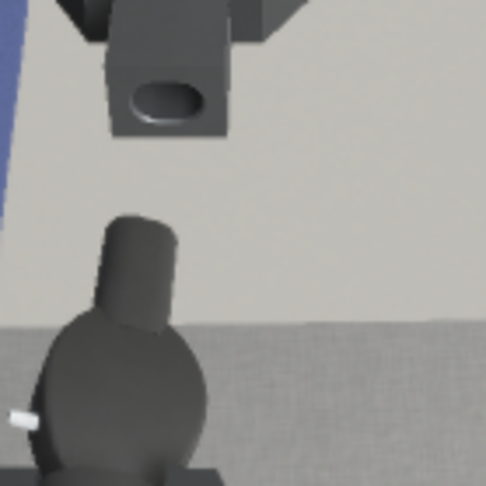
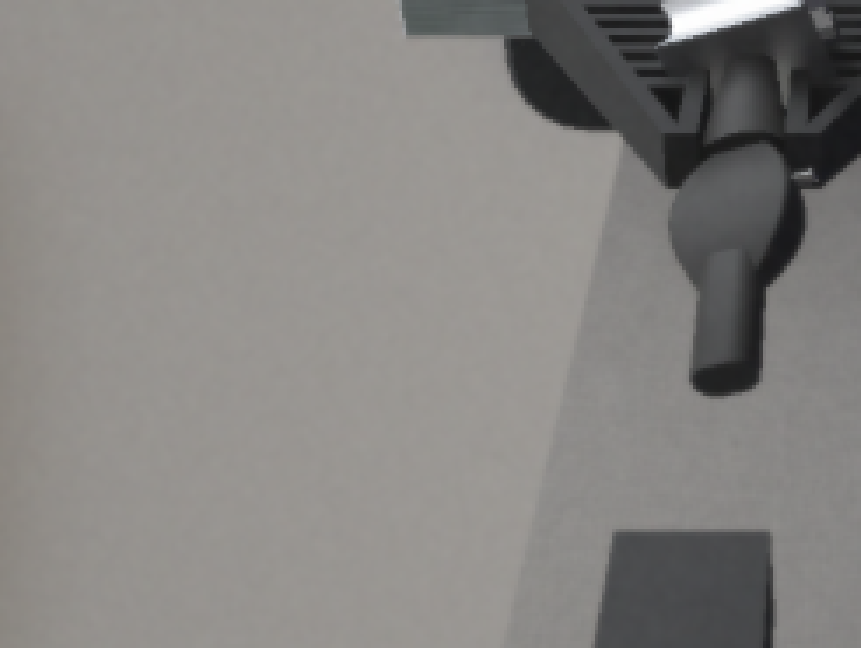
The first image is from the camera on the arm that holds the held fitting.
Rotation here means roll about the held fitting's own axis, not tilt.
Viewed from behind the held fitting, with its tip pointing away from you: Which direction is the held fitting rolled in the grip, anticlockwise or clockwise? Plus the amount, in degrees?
19.0 degrees clockwise
